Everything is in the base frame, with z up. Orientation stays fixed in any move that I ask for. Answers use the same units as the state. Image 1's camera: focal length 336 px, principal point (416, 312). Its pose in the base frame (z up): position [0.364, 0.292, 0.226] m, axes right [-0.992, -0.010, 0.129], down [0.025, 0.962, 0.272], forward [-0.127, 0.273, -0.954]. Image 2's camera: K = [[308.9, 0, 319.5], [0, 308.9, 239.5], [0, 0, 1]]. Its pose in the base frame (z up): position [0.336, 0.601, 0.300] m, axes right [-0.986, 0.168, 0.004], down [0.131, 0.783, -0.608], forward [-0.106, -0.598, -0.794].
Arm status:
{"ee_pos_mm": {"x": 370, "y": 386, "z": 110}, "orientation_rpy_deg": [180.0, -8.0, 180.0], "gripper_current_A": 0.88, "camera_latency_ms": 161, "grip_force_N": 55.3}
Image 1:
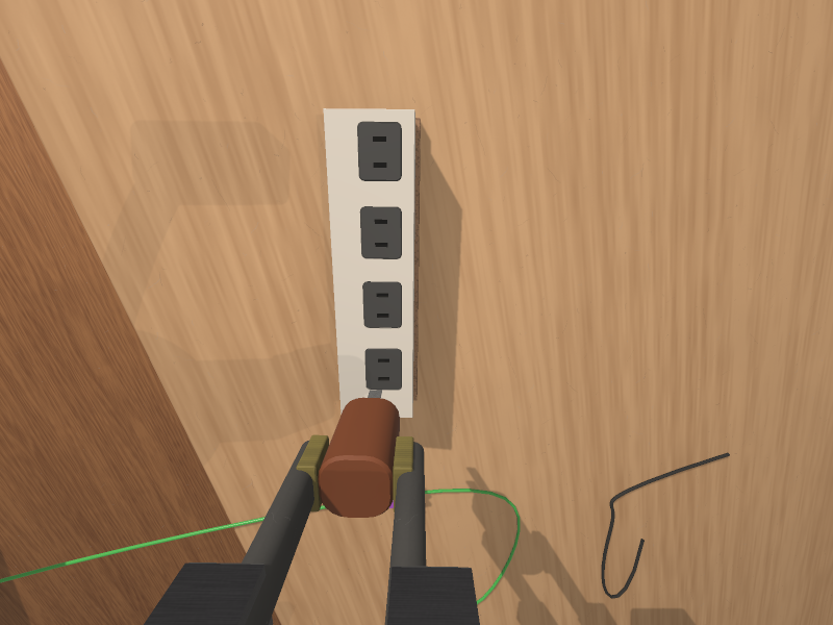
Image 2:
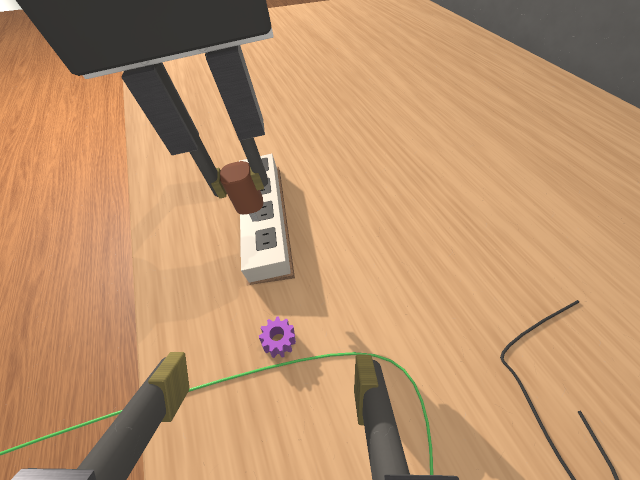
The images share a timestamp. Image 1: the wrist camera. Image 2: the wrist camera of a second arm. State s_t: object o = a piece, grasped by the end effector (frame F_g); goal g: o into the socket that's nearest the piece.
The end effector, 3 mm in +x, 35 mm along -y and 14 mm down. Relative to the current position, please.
{"x": 3, "y": -35, "z": -14}
